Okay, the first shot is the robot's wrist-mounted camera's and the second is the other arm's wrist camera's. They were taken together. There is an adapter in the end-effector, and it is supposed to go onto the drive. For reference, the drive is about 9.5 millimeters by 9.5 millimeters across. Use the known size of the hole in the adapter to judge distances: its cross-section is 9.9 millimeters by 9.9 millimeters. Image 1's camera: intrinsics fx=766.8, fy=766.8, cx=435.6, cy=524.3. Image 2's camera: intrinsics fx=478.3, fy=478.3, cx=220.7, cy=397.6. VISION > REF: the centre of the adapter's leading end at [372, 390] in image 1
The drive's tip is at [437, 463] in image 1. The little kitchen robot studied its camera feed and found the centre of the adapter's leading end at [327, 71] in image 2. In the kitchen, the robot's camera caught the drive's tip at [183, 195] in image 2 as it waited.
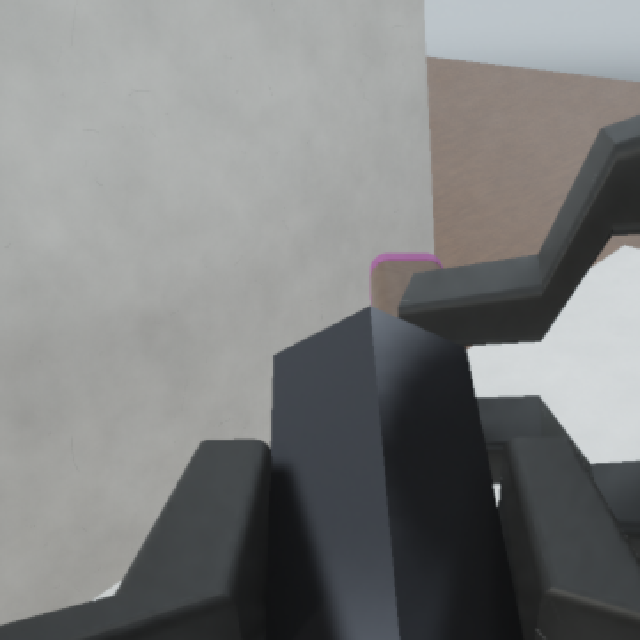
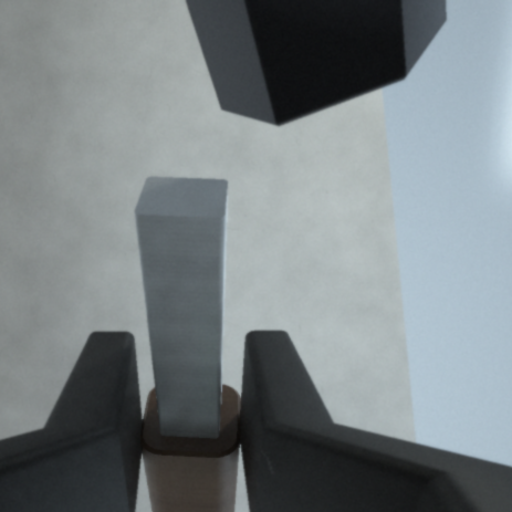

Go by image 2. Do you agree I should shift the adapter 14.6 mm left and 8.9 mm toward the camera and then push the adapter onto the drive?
No. Swing the adapter's tail end 21° right and 3° away from the camera, pivoting on its leading end. Then make that move, and guide it straight on.
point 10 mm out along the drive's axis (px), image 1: [444, 501]
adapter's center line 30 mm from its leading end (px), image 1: [391, 624]
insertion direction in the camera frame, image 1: [-0.08, -0.53, 0.84]
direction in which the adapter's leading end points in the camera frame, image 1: [-0.11, -0.80, 0.59]
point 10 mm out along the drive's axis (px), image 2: [179, 91]
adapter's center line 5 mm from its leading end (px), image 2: [317, 15]
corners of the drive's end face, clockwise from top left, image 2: [147, 176], [228, 179], [225, 218], [133, 214]
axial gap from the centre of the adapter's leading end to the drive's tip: 10.1 mm
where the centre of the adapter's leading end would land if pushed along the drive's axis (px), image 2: [311, 169]
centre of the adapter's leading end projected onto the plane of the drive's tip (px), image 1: [371, 359]

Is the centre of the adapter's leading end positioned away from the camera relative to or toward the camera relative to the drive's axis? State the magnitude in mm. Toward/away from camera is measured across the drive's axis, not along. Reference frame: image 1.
toward, 15.6 mm

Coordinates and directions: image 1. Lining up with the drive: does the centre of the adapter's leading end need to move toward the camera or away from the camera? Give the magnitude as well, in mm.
away, 15.6 mm
